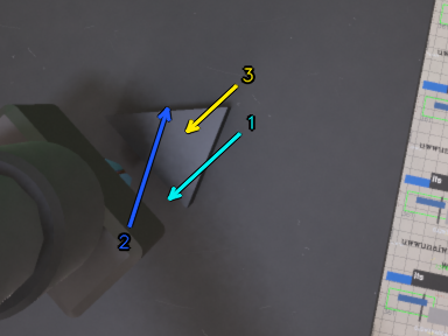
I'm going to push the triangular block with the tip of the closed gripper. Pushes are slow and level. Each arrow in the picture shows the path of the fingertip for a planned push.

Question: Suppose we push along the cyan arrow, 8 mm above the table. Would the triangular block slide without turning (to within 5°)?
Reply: No
